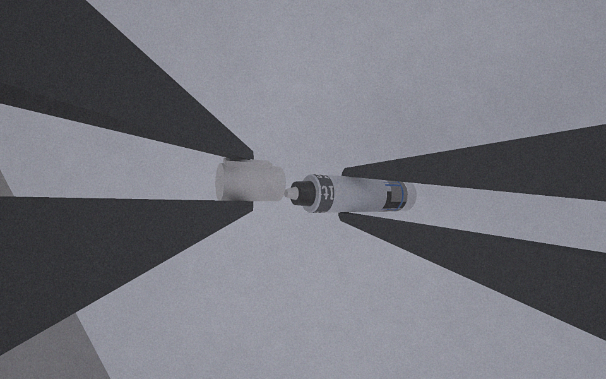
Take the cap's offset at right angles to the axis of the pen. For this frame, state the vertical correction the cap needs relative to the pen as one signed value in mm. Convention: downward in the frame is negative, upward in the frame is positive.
-5 mm
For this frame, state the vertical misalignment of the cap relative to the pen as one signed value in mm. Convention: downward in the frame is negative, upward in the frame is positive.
+5 mm
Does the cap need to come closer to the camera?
No.
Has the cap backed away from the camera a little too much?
No
